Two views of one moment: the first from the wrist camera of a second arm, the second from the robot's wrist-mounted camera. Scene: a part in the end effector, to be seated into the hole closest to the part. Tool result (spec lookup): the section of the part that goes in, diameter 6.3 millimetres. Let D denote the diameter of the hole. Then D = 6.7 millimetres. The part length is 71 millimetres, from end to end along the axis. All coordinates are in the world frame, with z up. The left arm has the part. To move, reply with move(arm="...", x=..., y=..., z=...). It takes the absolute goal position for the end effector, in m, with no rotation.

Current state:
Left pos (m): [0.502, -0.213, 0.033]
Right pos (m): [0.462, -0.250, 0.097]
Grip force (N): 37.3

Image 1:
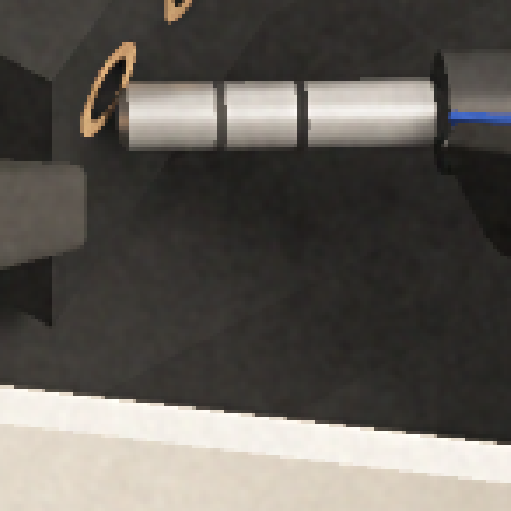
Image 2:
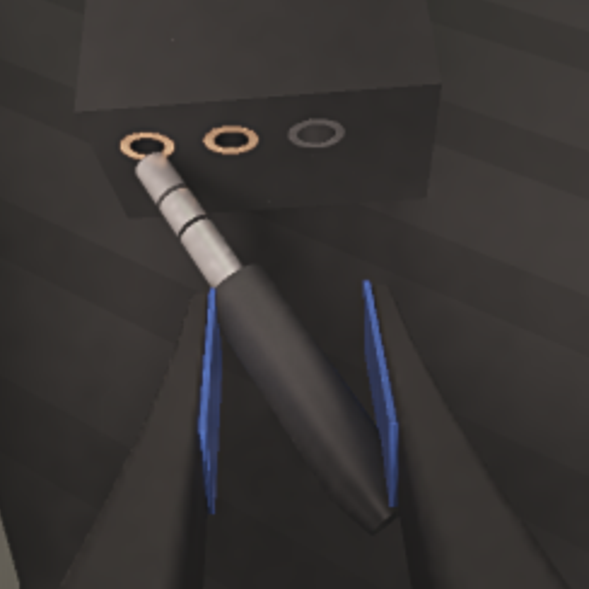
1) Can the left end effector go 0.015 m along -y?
move(arm="left", x=0.502, y=-0.228, z=0.033)
